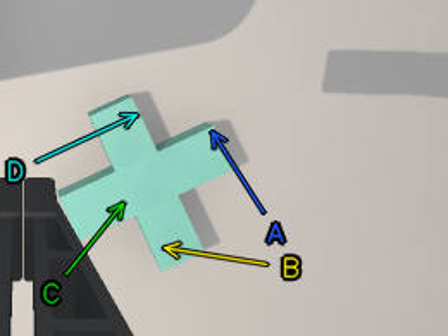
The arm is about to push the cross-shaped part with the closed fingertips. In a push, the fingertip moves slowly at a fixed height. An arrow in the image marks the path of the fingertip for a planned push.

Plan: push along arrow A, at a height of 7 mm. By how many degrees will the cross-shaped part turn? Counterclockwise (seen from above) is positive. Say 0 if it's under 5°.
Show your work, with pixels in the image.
The push goes from [263, 212] to [212, 132].
In the image, it goes mostly up.
The center of mass is at [143, 180].
The push's line passes right of the center of mass.
Pushing up, right of the center of mass, turns it counterclockwise.
Answer: 28
